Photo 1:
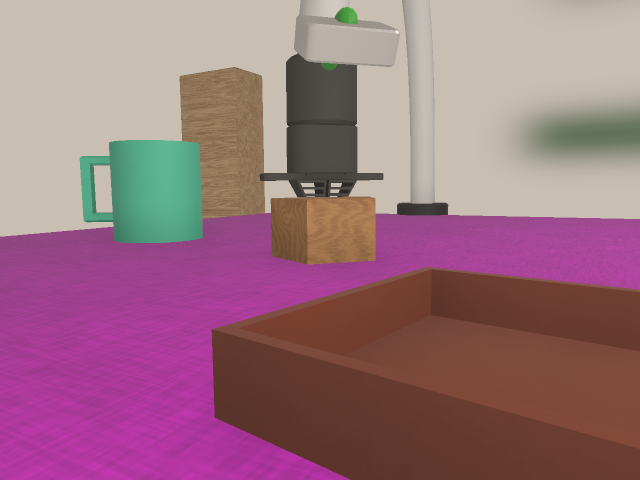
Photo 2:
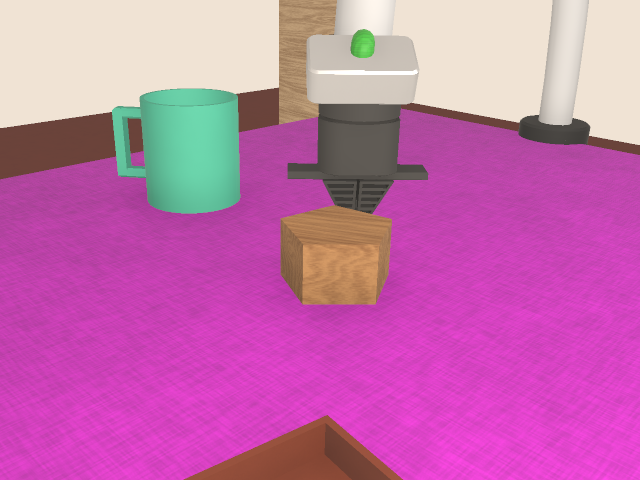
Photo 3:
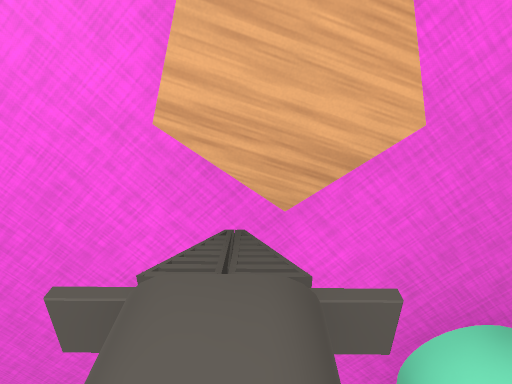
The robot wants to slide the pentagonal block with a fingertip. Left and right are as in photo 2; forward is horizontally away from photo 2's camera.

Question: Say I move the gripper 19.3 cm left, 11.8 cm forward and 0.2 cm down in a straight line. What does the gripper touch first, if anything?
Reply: The mug
